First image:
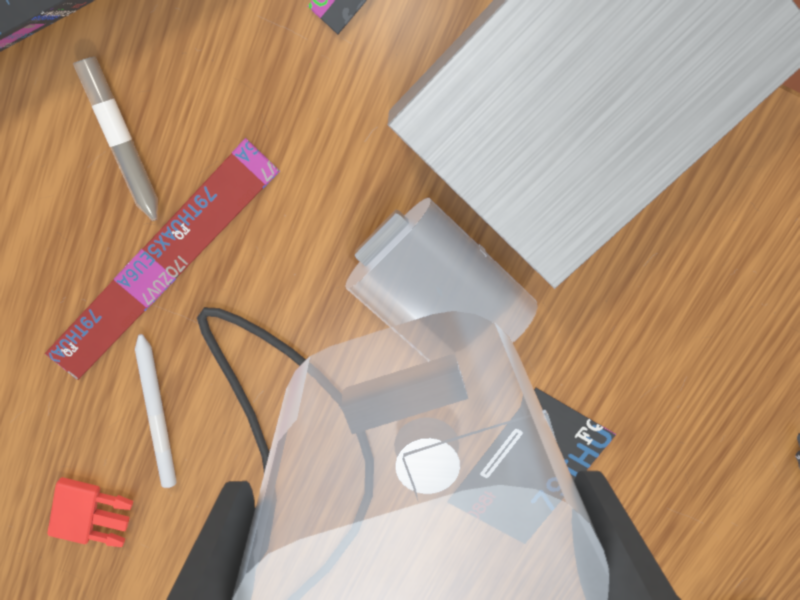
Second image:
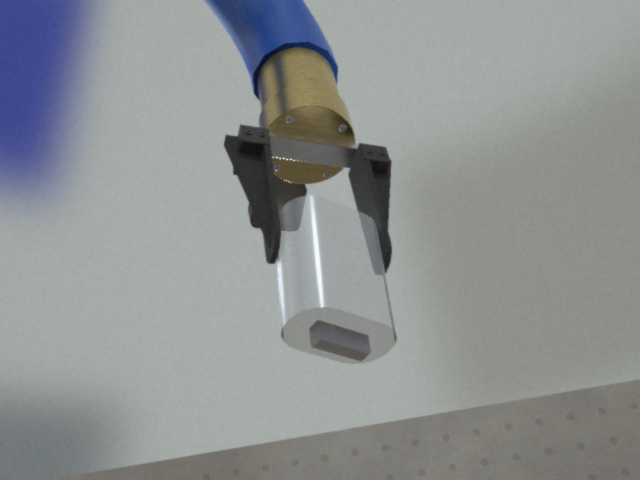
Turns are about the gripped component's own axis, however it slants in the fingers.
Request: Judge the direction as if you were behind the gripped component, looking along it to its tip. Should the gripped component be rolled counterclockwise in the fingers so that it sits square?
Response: No
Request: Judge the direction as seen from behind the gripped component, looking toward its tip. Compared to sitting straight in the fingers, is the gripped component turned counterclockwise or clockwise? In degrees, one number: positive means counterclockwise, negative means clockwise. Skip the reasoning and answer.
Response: 17
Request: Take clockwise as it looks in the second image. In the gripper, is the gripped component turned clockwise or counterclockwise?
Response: Clockwise
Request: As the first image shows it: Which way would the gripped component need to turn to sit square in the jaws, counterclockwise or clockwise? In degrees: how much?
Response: 17° clockwise
